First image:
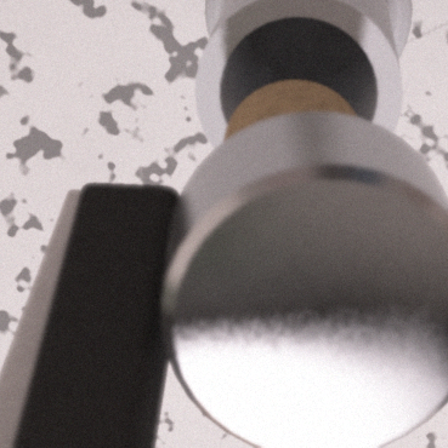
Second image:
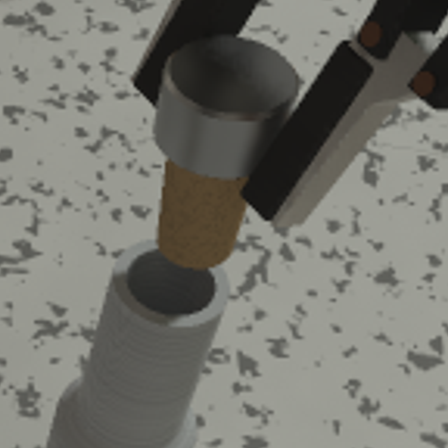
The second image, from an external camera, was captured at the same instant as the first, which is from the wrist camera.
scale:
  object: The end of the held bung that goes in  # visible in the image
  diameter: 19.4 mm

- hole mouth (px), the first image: (298, 94)
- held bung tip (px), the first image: (293, 147)
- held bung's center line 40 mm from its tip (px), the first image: (321, 297)
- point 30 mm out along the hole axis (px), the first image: (289, 174)
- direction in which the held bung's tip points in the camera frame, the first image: [-0.06, -0.29, 0.96]
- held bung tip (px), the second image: (194, 242)
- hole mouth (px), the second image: (171, 282)
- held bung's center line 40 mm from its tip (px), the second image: (228, 93)
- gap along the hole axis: 10.9 mm
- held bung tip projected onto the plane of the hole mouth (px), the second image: (183, 276)
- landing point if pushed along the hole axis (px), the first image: (296, 120)

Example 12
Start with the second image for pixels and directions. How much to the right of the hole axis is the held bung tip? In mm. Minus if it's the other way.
2.3

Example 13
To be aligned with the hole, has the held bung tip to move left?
yes

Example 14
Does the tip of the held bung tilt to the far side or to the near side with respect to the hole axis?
near side

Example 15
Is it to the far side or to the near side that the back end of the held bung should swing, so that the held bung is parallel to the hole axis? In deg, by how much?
near side, 4 degrees

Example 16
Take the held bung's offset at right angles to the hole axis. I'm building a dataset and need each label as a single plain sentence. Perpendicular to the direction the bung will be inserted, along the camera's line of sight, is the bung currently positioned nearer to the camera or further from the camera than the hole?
It is positioned further from the camera.

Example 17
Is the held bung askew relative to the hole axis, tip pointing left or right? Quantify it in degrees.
right, 4 degrees

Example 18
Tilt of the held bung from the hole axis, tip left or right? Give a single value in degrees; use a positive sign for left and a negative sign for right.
-4

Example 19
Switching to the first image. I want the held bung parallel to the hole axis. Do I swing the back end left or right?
left
